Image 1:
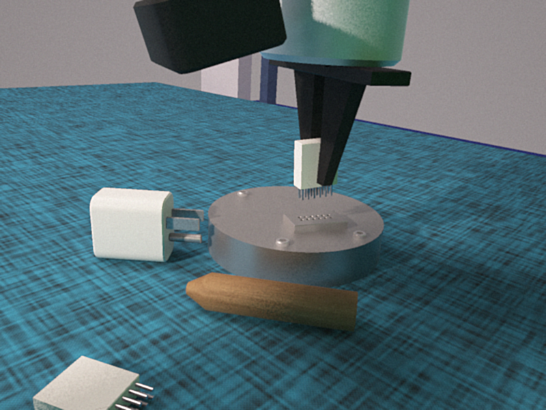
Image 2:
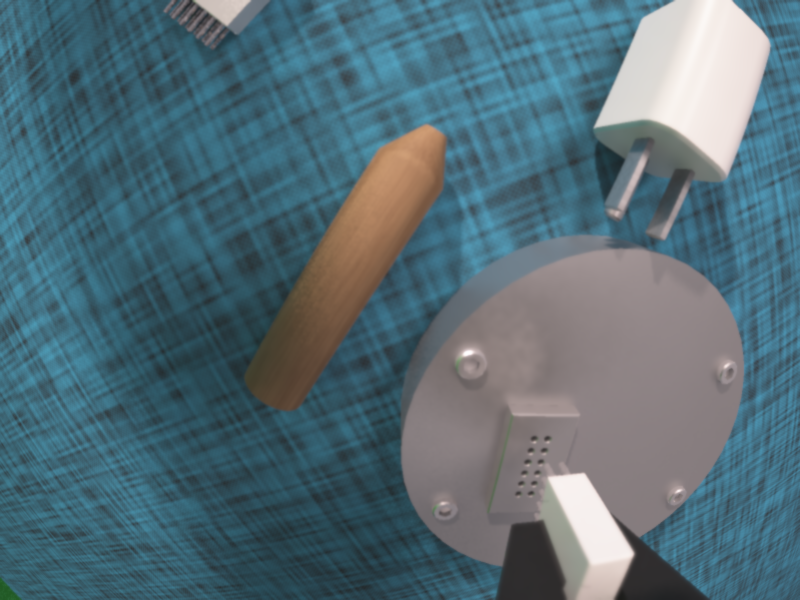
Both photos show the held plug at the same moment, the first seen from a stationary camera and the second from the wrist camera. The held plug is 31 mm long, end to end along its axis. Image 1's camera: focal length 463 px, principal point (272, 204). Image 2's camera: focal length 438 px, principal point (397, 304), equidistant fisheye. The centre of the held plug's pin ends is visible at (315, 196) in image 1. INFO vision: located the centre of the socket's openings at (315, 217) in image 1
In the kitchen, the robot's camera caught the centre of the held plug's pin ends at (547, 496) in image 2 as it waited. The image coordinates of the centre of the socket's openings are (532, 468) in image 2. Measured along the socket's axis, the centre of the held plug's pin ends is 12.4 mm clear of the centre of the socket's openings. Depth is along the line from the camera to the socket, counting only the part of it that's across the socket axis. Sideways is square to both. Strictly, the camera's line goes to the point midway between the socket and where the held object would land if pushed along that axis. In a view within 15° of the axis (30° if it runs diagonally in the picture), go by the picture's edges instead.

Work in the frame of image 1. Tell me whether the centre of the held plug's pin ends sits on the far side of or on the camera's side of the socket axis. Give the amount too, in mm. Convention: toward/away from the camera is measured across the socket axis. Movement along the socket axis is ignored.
0.6 mm to the camera's side
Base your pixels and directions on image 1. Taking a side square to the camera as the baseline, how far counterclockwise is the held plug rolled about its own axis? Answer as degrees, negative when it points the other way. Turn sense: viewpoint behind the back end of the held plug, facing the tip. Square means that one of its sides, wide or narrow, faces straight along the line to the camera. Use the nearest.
29
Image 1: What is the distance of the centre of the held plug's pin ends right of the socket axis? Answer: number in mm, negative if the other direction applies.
-1.1
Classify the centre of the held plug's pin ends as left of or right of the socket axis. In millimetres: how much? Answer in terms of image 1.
1.1 mm left
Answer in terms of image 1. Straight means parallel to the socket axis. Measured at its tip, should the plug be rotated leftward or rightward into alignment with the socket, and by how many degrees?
Leftward, 3°
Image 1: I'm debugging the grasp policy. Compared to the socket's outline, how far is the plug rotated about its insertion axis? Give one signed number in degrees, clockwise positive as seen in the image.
-5°
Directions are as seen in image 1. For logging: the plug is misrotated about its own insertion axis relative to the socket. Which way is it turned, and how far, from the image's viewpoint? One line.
counterclockwise 5 degrees
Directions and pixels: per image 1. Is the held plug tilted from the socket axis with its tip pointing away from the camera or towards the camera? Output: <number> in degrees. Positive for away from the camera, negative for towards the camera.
2
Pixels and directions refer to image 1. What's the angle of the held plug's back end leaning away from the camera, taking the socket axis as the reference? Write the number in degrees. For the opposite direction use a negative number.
-2
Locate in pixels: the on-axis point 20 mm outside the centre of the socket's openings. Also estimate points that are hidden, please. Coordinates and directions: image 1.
(318, 183)
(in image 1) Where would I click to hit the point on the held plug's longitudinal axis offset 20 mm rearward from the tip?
(316, 161)
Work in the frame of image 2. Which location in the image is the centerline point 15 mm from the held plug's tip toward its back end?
(568, 541)
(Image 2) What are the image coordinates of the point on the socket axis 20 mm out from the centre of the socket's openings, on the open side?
(555, 523)
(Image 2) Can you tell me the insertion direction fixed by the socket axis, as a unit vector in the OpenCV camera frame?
[0.00, -0.29, 0.96]
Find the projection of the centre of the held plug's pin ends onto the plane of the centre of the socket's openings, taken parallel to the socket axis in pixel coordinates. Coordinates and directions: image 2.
(533, 464)
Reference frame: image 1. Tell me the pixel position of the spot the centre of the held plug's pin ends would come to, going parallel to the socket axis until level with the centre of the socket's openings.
(313, 217)
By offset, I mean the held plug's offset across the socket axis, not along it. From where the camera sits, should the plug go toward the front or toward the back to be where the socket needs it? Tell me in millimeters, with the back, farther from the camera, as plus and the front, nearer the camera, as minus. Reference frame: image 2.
+1.1 mm
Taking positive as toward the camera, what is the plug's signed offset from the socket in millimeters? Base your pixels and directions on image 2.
+1.1 mm
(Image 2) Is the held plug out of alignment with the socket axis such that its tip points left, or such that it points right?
Left
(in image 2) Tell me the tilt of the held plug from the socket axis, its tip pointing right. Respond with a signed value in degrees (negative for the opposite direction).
-2
